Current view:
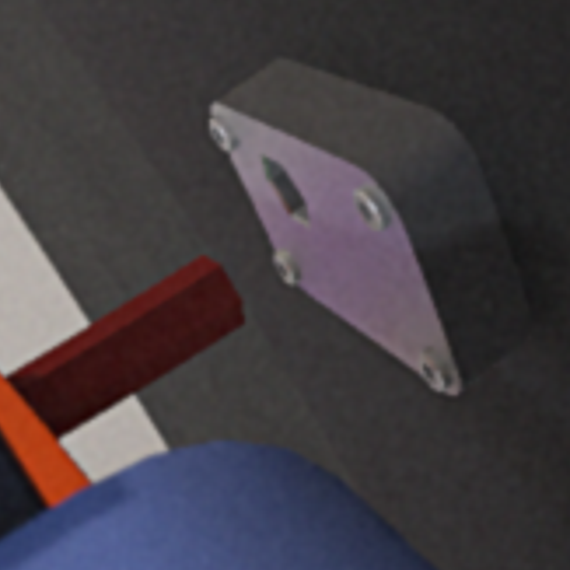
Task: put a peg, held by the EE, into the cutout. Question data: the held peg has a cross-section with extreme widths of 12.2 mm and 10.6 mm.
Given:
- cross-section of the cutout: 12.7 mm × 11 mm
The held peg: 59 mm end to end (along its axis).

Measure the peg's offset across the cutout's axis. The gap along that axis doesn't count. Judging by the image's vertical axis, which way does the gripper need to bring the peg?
Up
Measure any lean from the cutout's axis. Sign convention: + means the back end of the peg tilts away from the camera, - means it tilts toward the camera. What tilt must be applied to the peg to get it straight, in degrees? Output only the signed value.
+5.5
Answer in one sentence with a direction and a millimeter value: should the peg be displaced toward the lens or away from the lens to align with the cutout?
It should be displaced 4 mm away from the lens.
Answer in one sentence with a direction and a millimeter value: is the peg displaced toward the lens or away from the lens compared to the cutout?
It is displaced 4 mm toward the lens.
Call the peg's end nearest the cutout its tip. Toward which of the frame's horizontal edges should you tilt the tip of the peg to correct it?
Toward the top edge
